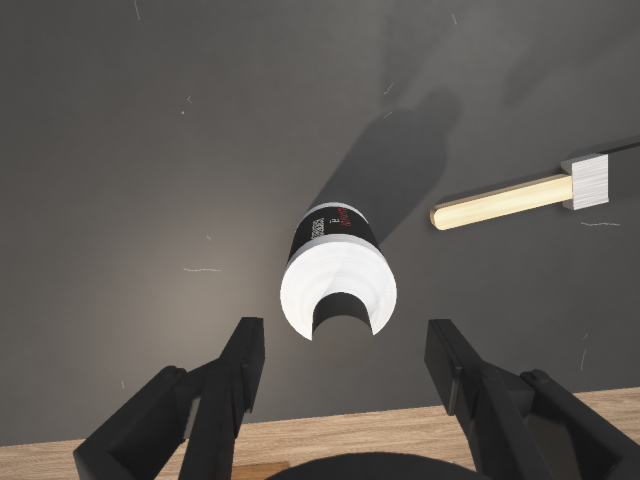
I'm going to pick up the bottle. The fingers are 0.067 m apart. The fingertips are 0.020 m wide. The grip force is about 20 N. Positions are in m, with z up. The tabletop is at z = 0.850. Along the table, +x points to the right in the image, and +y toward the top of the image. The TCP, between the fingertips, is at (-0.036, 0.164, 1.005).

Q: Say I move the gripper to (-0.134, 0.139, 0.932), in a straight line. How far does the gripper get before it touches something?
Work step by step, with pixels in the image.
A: Path of the gripper's tip: (345, 339) to (183, 305)
Height above the table: 0.155 m to 0.082 m
After 0.027 m, a finger hits the bottle at (370, 331).
Answer: About 0.027 m

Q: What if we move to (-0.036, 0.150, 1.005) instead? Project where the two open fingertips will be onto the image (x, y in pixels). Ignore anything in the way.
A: (266, 365) and (422, 367)

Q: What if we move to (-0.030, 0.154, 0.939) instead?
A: (292, 288) and (402, 289)

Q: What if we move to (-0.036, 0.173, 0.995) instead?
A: (267, 305) and (421, 306)
